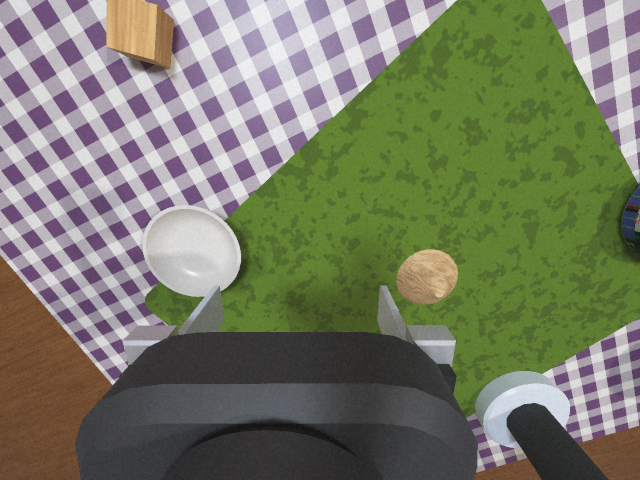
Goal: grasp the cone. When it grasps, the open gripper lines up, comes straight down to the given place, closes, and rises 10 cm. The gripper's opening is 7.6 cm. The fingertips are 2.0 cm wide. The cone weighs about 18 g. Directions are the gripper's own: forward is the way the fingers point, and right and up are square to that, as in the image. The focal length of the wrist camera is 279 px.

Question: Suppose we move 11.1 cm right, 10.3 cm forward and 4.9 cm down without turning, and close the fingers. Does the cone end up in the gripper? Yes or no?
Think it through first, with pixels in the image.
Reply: Open fingertips: (390, 290) and (476, 290)
Their height above the table: 1.8 cm
Way in: clear.
The fingers overlap it by 1.2 cm from their tips.
They meet a corner or a slope.
That's too steep for friction to hold.
Answer: No

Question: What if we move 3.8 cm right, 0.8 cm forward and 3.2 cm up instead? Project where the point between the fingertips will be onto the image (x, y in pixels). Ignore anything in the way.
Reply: (379, 235)

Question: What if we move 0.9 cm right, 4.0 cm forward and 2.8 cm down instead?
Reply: (320, 308)

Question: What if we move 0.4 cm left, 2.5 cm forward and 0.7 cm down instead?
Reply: (297, 290)

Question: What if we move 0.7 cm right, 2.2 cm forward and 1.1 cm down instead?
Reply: (316, 298)
